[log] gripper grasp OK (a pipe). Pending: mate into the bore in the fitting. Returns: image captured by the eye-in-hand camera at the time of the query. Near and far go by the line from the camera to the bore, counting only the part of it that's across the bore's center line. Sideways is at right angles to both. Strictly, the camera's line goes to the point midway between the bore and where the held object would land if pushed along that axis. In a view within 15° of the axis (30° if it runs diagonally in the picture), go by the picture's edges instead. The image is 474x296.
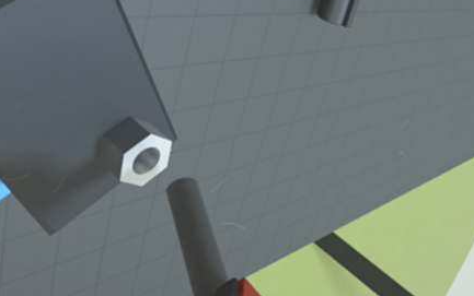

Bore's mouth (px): [146, 160]
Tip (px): [182, 188]
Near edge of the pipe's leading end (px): [175, 180]
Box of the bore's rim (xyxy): [132, 146, 160, 174]
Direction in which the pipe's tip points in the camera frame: [-0.37, -0.64, 0.68]
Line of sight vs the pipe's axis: 49 degrees
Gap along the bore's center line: 12.4 mm
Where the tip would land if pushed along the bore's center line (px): [155, 164]

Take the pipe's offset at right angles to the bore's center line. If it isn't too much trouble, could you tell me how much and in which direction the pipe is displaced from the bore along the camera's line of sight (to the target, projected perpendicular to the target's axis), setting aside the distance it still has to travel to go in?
4.2 mm away from the camera

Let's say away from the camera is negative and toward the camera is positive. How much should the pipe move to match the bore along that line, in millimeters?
+4.2 mm

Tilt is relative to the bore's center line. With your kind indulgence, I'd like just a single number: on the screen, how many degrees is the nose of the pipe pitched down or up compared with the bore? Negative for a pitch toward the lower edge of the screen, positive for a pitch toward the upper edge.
+23°

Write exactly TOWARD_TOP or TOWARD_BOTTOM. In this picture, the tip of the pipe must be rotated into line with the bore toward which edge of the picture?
TOWARD_BOTTOM

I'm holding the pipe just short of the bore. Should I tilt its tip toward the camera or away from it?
Toward the camera.

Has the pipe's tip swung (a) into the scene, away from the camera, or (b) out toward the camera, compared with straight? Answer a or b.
a
